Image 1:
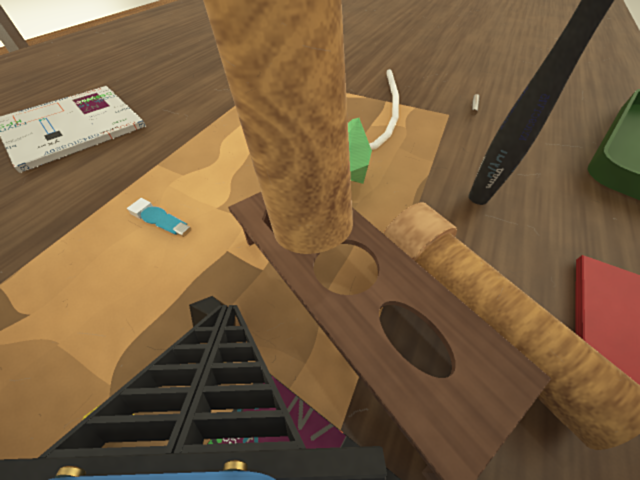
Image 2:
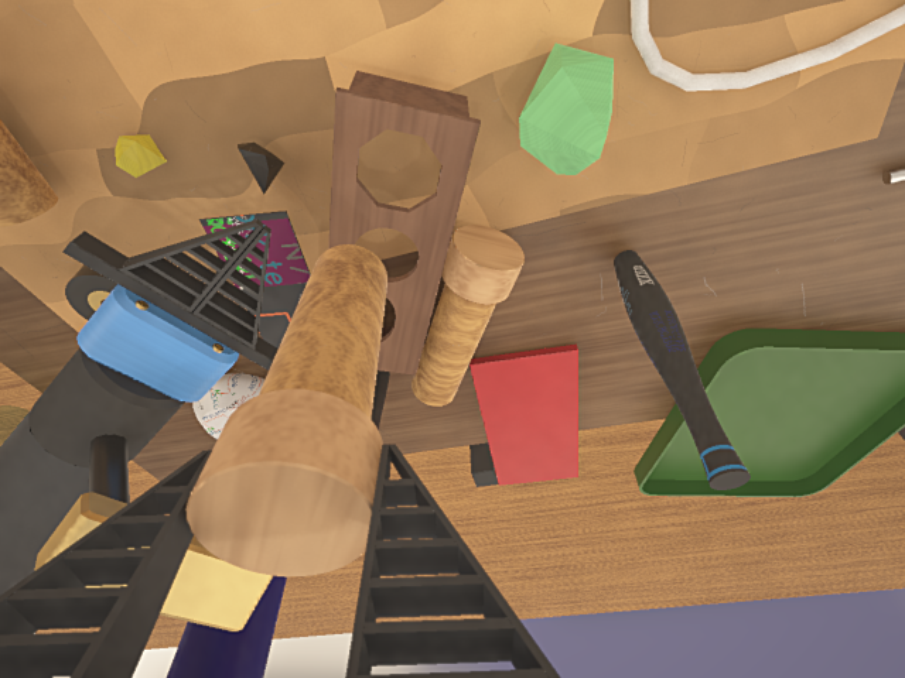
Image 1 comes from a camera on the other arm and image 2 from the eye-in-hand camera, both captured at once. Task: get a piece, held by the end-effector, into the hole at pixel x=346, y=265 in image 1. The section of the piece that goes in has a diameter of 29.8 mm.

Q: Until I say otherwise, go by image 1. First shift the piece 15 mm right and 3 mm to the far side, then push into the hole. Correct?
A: No. Tilt the piece's back end 8° right and 9° to the near side, pivoting on its tip. Then make that move, and guide it straight in.
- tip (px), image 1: (313, 225)
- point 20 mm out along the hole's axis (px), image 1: (349, 238)
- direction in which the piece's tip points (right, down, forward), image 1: [0.12, 0.73, 0.67]
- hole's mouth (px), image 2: (386, 256)
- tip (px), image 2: (350, 278)
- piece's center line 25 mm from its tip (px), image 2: (342, 309)
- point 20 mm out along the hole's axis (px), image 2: (382, 283)
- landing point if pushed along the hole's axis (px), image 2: (359, 238)
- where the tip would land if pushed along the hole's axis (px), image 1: (314, 268)
